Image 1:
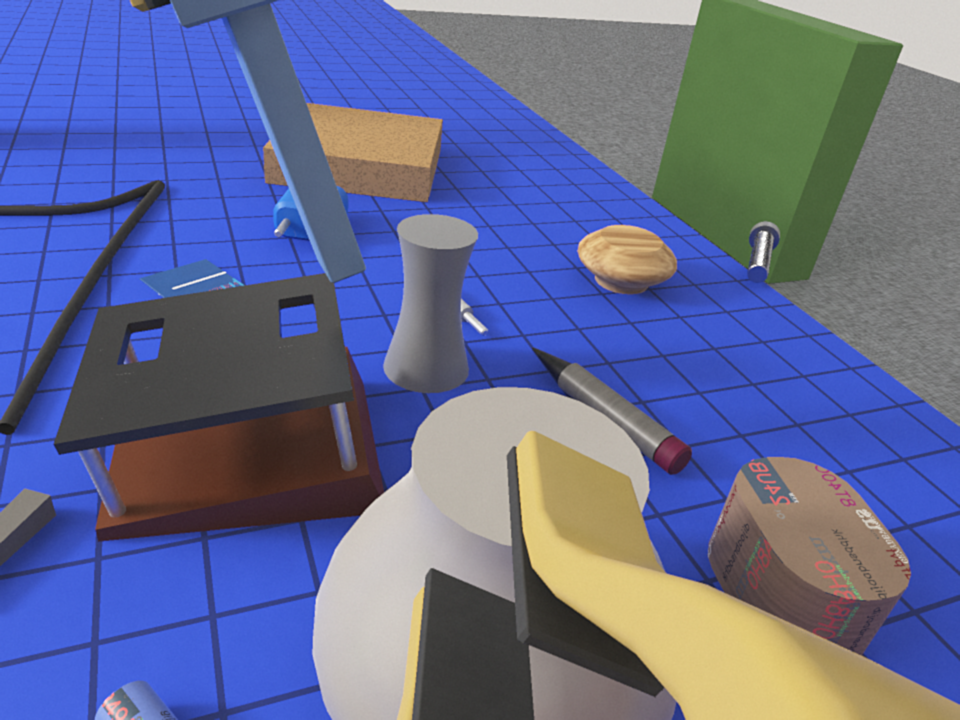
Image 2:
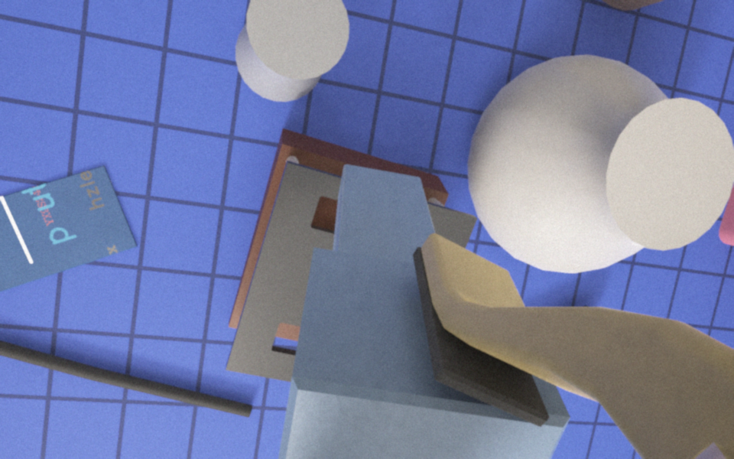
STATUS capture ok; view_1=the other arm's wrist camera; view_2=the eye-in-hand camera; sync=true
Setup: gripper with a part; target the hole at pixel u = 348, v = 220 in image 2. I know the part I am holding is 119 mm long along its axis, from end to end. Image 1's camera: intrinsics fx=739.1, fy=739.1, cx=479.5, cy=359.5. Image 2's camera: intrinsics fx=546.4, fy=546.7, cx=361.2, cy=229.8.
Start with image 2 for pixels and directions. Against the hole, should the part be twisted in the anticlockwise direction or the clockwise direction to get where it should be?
clockwise
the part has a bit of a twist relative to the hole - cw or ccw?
ccw
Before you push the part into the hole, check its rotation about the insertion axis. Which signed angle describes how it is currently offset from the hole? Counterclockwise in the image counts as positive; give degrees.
+9°
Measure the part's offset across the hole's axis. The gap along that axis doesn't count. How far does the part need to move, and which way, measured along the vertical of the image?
16.8 mm toward the bottom
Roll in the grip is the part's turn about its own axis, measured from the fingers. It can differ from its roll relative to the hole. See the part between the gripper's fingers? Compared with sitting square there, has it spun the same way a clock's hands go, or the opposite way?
It has spun the opposite way to a clock's hands, by 18°.
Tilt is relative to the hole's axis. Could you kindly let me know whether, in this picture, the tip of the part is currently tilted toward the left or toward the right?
The tip is tilted toward the right.
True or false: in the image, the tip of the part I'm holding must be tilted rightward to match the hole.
False
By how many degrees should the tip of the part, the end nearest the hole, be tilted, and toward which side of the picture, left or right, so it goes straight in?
10° to the left
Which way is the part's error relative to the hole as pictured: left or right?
Right
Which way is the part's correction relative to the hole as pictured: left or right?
Left
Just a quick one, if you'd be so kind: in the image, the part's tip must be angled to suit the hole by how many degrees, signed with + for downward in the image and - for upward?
+7°
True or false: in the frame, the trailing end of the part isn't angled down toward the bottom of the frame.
False
